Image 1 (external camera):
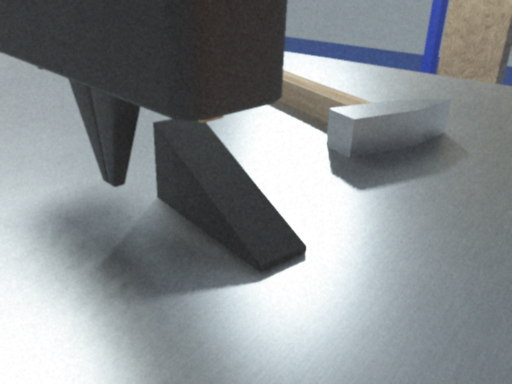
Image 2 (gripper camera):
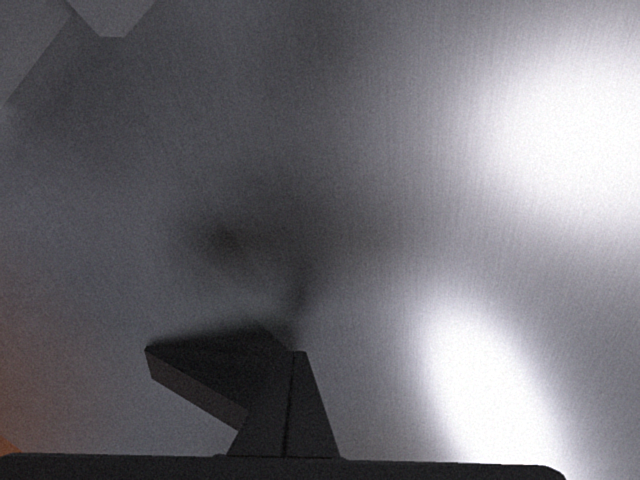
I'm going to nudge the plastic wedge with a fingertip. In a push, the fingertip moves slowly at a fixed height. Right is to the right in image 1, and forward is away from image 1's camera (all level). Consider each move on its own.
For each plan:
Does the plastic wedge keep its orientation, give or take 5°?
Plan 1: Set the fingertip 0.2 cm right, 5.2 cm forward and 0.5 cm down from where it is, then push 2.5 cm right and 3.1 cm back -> Yes.
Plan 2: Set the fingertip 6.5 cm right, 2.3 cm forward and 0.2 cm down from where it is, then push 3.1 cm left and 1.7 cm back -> No.
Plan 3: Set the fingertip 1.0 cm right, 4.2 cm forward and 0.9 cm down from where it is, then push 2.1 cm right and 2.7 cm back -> Yes.
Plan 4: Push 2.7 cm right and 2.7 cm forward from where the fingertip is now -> No.
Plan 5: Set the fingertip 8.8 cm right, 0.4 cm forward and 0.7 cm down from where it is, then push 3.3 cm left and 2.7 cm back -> No.
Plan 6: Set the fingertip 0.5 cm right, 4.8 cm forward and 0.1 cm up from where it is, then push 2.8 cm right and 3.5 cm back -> Yes.
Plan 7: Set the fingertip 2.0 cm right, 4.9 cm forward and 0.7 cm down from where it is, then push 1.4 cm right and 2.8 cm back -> Yes.
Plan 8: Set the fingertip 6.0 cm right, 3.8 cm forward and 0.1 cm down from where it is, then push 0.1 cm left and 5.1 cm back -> No.
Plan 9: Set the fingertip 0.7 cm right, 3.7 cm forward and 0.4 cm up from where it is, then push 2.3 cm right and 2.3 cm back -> Yes.
